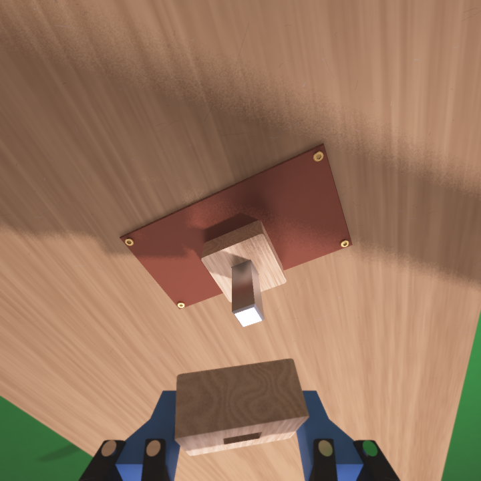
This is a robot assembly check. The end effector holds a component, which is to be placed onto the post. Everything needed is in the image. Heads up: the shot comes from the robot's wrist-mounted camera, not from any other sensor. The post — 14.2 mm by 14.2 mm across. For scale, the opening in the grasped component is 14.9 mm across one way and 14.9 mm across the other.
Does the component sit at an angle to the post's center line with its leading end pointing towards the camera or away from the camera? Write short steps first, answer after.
If it were straight, the component would be seen about 61° from end-on
It's seen about 74° from end-on
Its tail end leans 74 - 61 = 13° away from the camera, so its leading end points towards the camera
Final answer: Towards
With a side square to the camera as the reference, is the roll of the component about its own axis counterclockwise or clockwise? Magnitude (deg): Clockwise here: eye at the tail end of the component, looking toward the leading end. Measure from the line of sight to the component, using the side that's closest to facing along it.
3° clockwise
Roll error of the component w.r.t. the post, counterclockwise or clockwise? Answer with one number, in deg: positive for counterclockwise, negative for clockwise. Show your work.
Across its leading end, its midline runs from (183, 392) to (285, 377)
Matched to the post, that would run from (191, 397) to (284, 370)
So it's rolled about 25° clockwise
Final answer: -25
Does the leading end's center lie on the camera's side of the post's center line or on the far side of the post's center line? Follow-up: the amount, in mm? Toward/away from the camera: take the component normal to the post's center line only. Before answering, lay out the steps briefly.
Leading end at (236, 384), post at (248, 317)
Gap along the axis ≈ 36.0 mm
Pushed straight on, it lands at (235, 321)
Its miss has a component of 3.2 px away from the camera
Scale that way ≈ 1.22 px/mm
Offset = 3.2 / 1.22 = 2.6 mm
Final answer: 2.6 mm to the far side
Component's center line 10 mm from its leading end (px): (239, 410)
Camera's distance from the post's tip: 15.3 cm
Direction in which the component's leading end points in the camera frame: [-0.14, -0.69, 0.71]
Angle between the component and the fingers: 18°
